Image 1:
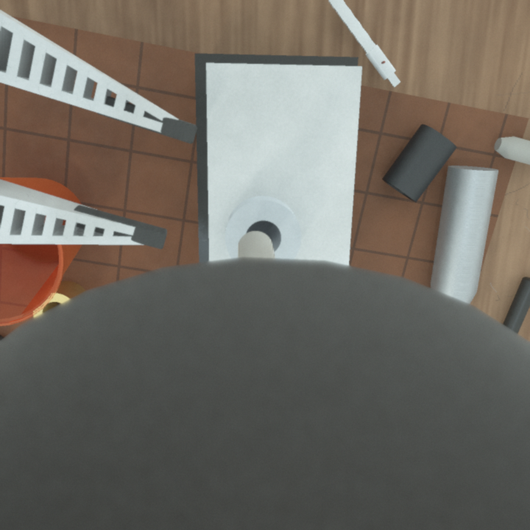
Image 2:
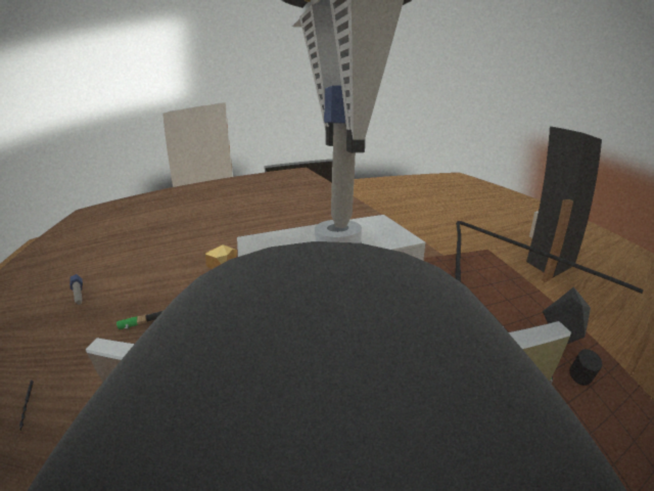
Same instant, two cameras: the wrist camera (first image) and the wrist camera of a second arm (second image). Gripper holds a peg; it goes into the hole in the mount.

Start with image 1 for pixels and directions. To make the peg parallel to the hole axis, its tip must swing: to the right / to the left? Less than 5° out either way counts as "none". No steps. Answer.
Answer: none
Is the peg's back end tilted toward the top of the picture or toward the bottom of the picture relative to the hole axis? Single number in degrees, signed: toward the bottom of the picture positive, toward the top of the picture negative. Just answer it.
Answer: 4
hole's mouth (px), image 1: (263, 238)
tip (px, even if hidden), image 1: (254, 241)
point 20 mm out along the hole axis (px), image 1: (265, 253)
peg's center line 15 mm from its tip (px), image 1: (256, 256)
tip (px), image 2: (340, 225)
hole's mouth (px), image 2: (338, 227)
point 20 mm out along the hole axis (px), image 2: (337, 192)
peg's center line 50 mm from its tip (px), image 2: (344, 131)
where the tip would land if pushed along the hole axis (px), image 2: (341, 229)
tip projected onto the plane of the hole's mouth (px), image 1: (254, 239)
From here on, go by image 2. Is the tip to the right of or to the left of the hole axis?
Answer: right
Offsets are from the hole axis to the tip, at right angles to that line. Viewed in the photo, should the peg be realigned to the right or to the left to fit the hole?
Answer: Left
